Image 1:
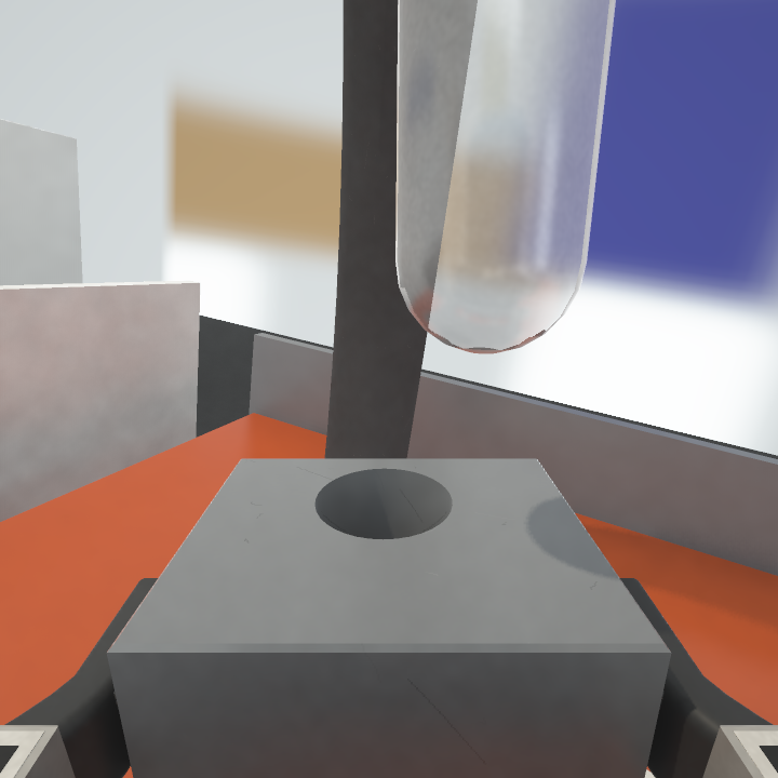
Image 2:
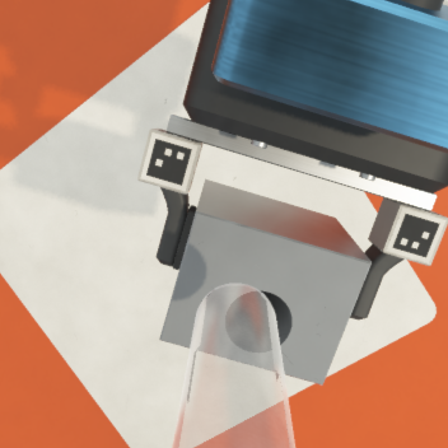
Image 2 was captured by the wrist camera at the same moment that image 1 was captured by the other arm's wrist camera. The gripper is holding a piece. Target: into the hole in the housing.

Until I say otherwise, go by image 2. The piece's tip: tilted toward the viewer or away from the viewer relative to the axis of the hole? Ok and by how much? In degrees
1.3° toward
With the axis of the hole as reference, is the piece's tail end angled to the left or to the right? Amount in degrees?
0.9° left
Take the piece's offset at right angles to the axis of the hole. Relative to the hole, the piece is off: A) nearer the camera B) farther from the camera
A
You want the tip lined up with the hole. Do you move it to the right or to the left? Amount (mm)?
6.6 mm right
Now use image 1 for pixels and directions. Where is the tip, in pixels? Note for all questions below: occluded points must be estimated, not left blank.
(482, 350)
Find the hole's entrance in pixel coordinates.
(383, 499)
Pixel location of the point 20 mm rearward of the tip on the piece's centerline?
(492, 172)
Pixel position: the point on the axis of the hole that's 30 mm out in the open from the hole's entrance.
(383, 318)
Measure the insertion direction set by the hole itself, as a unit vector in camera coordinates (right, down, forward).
[0.00, 0.96, 0.29]
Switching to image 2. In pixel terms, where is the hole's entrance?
(258, 322)
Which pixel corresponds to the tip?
(235, 307)
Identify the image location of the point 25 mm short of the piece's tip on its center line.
(235, 348)
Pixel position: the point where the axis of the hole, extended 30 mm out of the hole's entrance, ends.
(263, 363)
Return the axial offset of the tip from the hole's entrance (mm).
28.0
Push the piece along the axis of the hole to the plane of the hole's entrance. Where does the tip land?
(235, 276)
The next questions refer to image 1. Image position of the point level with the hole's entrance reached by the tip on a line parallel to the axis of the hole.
(471, 548)
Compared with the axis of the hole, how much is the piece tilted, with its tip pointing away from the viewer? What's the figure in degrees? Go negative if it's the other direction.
-1.6
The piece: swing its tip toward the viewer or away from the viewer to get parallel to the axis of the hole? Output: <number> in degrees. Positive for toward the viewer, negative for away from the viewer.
-1.6
